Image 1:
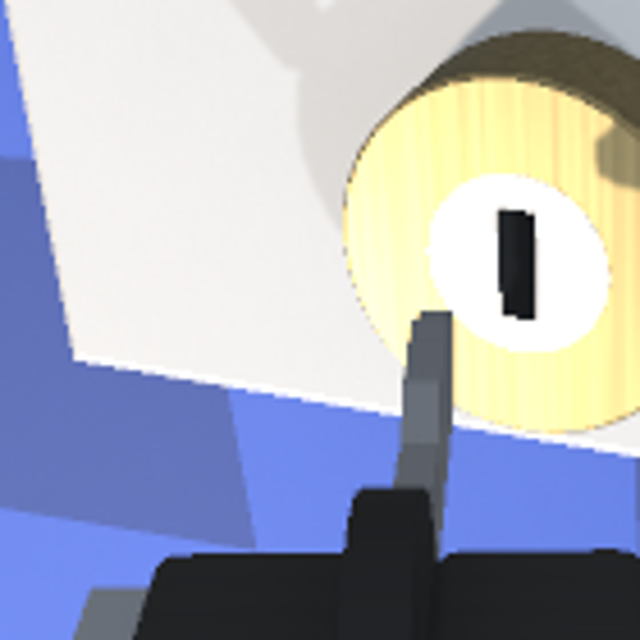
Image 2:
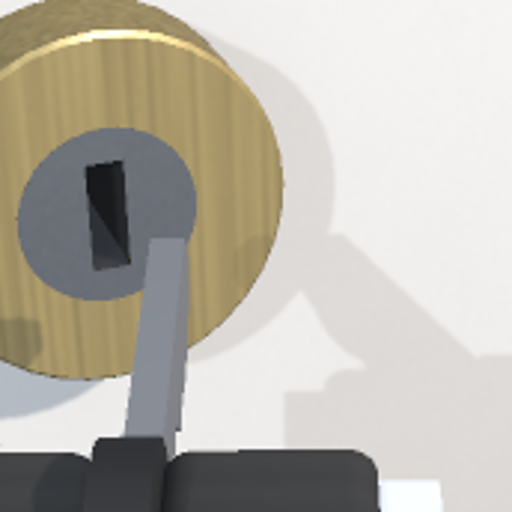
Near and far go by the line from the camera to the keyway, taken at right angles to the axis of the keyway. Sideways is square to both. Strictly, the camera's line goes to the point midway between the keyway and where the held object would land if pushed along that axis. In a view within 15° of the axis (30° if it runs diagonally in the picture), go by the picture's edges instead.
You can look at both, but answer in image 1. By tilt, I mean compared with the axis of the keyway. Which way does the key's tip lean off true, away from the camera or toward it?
Away
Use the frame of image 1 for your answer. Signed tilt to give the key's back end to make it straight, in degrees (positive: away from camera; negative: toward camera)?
+13°
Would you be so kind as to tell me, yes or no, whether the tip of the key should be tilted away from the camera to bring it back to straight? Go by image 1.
No
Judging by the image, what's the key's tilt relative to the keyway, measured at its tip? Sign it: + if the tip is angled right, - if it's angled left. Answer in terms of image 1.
-15°
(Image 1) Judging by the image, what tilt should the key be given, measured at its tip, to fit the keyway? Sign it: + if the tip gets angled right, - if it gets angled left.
15°
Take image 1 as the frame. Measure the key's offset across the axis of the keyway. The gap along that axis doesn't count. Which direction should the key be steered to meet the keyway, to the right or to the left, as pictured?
It should be steered to the right.
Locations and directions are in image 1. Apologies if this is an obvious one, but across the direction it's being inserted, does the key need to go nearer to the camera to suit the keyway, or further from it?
nearer
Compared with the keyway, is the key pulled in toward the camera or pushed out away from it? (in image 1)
Pushed out
